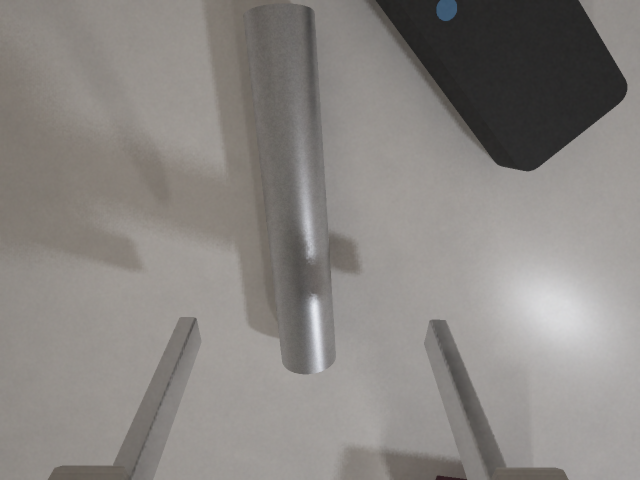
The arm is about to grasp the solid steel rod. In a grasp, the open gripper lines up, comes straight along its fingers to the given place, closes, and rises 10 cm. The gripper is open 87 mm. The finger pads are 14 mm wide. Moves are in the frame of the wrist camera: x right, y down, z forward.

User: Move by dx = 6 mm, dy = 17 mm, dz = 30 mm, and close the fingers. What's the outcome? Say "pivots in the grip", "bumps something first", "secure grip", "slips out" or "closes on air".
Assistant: pivots in the grip

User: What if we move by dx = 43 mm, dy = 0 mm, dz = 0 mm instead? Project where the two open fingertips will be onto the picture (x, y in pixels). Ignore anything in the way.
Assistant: (312, 330) and (538, 332)

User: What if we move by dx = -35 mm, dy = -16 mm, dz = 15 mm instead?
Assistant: (127, 284) and (333, 286)
